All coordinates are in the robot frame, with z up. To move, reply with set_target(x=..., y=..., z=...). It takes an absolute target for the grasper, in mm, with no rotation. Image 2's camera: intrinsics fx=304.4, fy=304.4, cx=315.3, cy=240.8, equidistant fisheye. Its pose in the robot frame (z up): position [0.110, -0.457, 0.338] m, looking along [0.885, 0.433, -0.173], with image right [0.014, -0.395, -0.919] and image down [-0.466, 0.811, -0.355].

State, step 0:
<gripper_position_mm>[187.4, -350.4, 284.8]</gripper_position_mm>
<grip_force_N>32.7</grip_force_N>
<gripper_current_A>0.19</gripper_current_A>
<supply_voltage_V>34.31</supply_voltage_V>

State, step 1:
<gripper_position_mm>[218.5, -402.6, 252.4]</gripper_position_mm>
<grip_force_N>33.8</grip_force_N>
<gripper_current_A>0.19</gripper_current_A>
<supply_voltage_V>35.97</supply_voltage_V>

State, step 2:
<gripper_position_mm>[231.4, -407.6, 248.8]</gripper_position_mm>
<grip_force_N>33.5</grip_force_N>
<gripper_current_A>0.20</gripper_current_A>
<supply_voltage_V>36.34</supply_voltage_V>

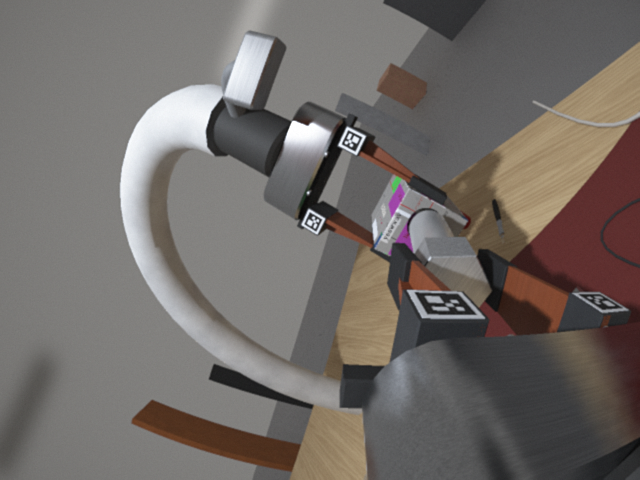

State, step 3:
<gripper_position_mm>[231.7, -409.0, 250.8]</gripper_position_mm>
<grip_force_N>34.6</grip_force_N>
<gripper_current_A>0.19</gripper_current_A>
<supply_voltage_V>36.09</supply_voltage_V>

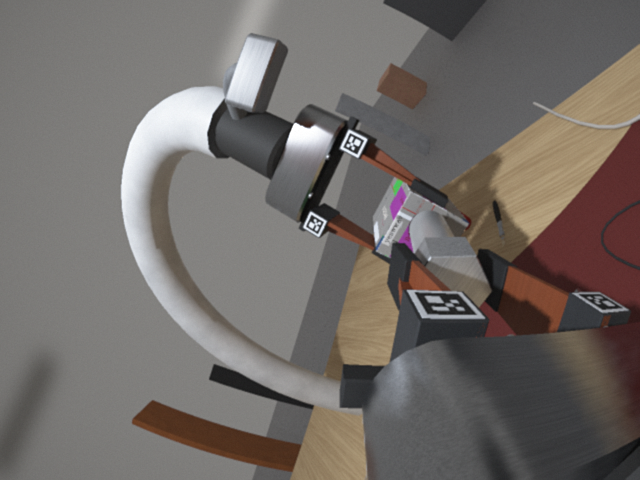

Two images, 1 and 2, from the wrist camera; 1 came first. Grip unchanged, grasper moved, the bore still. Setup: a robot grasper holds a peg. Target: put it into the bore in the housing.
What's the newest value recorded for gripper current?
0.19 A
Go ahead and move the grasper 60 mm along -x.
set_target(x=171.7, y=-409.0, z=250.8)
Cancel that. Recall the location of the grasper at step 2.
[231.4, -407.6, 248.8]
